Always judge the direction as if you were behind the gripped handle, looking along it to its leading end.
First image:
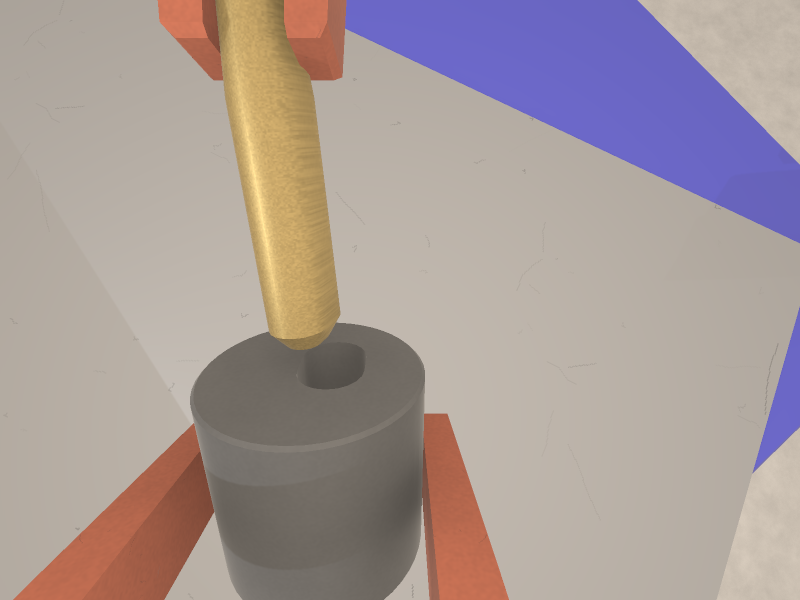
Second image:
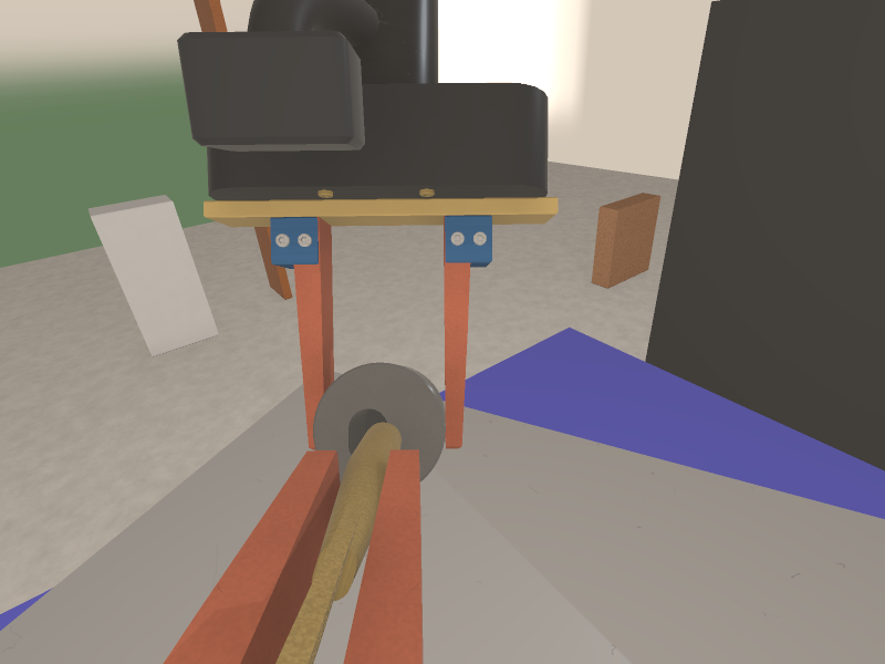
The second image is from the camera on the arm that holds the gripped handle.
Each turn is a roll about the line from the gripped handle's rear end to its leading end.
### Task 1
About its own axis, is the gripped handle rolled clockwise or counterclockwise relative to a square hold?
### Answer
Clockwise
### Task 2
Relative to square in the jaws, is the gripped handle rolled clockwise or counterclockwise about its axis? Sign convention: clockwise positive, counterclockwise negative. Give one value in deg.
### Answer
+18
